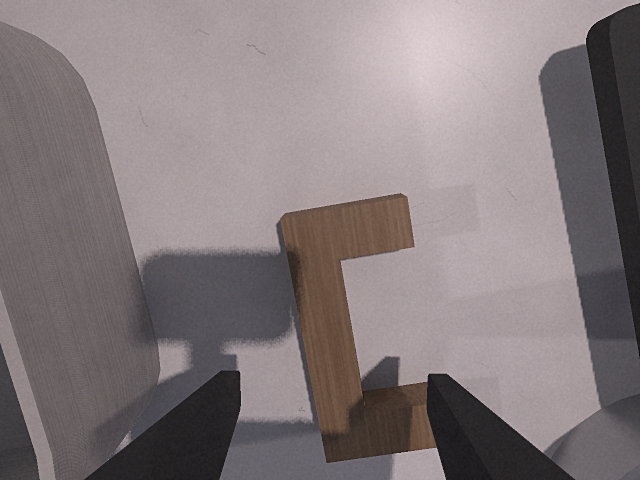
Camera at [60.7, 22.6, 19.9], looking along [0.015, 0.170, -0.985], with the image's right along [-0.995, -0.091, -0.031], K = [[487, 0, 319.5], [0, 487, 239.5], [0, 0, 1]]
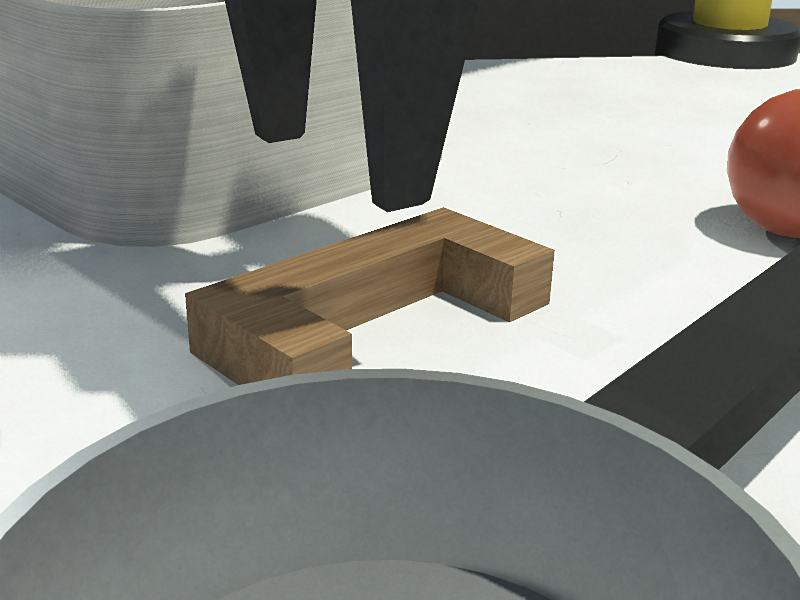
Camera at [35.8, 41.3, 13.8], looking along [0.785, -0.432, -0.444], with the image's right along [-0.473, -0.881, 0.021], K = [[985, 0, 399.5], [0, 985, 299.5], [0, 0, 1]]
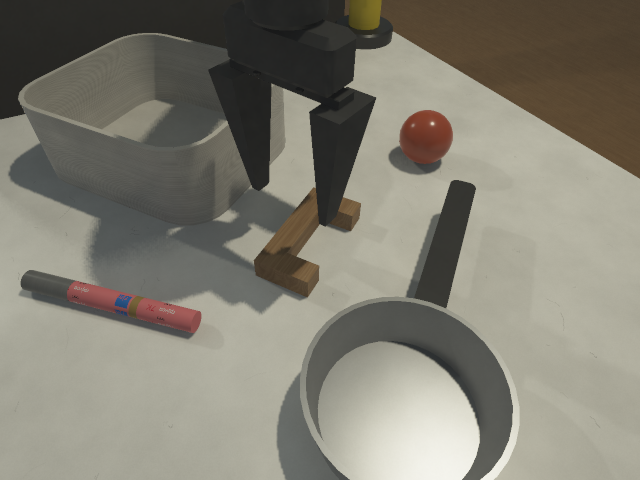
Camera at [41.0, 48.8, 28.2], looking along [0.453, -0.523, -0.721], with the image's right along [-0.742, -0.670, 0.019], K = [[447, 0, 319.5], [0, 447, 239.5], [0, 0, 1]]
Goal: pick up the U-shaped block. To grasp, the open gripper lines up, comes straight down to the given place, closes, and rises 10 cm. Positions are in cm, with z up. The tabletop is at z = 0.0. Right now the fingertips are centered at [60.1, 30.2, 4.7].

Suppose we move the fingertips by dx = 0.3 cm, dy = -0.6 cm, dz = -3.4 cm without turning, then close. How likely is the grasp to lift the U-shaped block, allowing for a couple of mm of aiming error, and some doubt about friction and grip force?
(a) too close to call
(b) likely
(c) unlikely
b
